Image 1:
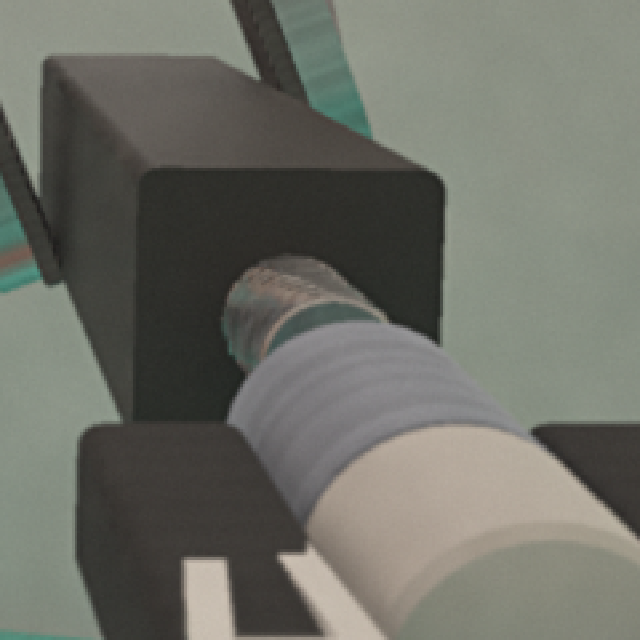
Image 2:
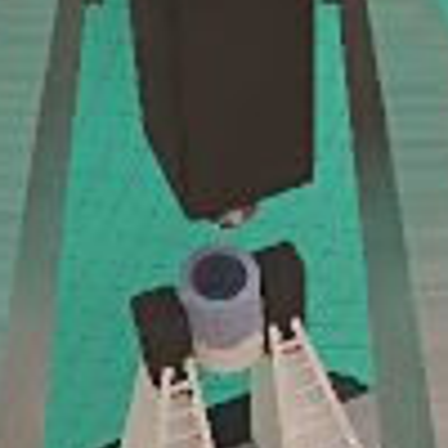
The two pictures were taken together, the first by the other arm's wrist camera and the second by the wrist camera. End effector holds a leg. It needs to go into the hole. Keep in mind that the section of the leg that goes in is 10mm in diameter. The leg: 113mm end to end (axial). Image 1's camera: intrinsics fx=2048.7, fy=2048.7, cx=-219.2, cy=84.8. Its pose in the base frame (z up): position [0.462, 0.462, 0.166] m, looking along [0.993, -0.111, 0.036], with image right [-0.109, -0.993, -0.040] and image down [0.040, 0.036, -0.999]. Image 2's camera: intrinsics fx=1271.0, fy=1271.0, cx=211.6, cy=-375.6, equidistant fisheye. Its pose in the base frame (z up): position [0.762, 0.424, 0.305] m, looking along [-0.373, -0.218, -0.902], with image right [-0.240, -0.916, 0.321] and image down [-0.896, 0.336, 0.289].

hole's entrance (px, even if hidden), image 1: (354, 446)
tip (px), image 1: (332, 368)
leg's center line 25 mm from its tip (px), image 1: (263, 292)
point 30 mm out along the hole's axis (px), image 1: (238, 296)
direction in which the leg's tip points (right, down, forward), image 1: [-0.05, 0.10, -0.99]
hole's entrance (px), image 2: (218, 276)
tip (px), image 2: (230, 208)
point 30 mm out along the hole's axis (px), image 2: (209, 193)
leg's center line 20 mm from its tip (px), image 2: (226, 137)
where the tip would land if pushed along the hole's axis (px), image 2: (235, 261)
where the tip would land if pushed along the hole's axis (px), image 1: (422, 477)

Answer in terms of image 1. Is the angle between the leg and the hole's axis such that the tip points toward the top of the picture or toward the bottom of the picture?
up

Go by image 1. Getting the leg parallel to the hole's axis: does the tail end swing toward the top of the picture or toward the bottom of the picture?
up

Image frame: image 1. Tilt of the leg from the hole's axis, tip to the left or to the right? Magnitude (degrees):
3° left

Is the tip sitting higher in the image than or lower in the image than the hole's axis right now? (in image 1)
lower

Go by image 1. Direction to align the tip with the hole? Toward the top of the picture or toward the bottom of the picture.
up

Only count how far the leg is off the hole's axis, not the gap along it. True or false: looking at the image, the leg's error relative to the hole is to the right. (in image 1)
True

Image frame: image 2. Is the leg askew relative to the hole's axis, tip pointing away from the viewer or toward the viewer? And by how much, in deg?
5° toward

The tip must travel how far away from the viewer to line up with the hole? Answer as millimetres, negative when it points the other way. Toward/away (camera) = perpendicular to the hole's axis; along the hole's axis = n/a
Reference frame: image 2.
-3

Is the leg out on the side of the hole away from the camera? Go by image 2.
Yes
